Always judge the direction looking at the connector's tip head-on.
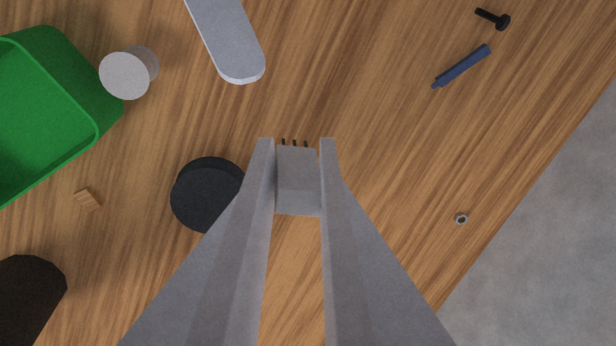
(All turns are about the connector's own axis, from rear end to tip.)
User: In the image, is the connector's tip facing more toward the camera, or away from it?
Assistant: away

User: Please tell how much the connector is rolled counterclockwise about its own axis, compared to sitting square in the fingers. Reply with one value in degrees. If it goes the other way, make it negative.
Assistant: +9

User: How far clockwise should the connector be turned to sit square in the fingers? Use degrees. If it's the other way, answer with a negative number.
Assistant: +9
